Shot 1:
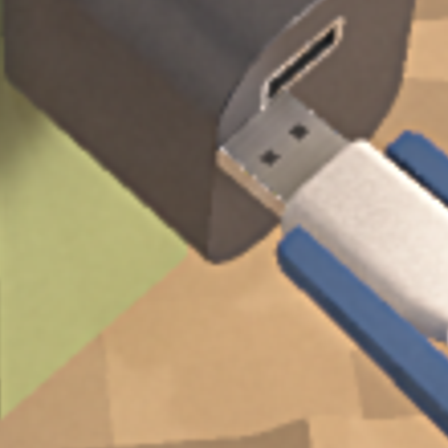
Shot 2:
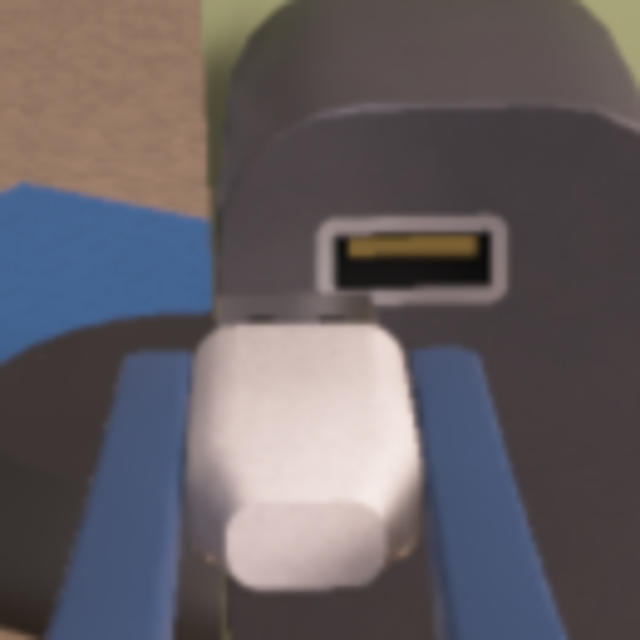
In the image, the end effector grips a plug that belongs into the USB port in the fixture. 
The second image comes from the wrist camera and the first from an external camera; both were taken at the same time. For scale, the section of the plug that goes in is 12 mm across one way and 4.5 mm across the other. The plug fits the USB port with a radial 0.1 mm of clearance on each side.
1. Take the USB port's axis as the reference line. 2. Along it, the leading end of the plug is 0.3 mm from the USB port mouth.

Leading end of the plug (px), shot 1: [250, 126]
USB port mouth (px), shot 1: [301, 62]
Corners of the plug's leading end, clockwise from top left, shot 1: [217, 146], [284, 87], [282, 106], [216, 164]
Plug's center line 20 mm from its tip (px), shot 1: [368, 224]
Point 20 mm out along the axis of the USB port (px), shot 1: [418, 163]
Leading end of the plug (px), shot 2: [295, 320]
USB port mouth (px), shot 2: [412, 260]
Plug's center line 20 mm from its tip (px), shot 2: [300, 426]
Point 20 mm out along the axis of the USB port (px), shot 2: [428, 367]
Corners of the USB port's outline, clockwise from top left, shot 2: [332, 233], [492, 229], [492, 287], [333, 290]
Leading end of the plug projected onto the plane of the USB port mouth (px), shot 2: [295, 318]
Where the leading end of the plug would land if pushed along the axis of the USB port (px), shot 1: [248, 124]
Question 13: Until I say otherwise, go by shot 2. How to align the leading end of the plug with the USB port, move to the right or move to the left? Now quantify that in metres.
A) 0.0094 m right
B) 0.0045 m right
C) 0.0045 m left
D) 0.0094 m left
A
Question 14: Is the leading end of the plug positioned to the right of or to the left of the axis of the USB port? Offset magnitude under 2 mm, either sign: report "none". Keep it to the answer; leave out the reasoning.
Left
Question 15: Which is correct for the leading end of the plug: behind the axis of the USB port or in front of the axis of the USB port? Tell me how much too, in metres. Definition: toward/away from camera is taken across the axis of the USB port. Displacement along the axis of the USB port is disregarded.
0.0041 m behind
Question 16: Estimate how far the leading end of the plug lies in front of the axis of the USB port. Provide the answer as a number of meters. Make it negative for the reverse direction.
-0.0041
